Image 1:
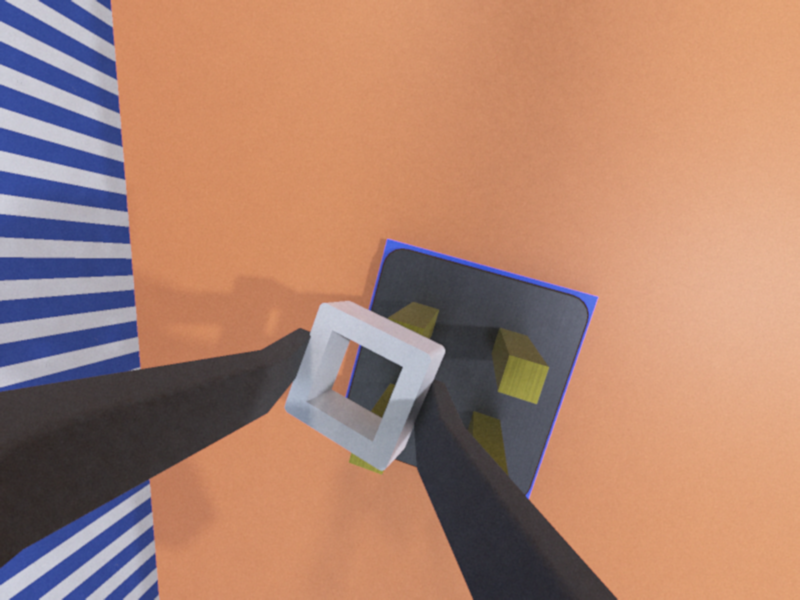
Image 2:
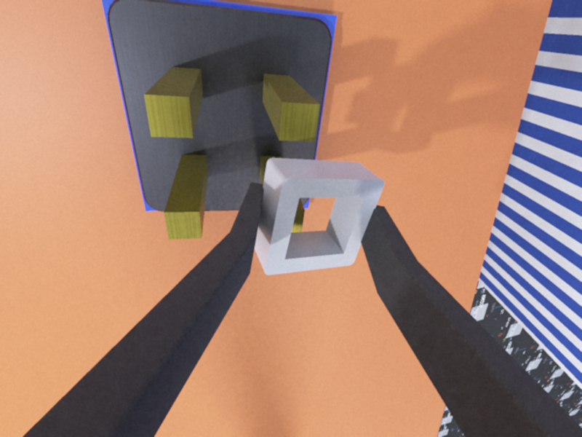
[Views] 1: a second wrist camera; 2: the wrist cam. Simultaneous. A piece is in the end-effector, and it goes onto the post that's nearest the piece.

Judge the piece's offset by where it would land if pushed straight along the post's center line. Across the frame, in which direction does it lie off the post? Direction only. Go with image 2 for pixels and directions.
right
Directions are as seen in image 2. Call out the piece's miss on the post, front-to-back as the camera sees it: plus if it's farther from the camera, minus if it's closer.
-8.3 mm
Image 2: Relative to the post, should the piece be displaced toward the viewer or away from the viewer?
Away from the viewer
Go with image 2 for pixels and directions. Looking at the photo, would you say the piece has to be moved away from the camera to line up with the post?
Yes
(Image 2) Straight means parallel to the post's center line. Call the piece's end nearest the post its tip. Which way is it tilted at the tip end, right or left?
left
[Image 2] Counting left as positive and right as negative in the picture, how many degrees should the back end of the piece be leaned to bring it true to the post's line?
9.9°
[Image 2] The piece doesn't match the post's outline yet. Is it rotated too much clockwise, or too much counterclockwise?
It's rotated too much clockwise.
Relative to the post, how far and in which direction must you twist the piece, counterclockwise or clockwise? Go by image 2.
Twist it 6.3° counterclockwise.
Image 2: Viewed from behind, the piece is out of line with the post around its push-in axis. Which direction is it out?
Clockwise
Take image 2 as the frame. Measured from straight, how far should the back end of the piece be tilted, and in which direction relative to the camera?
4.0°, toward the camera
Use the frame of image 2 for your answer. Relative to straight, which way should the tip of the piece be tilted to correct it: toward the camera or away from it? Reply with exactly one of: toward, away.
away
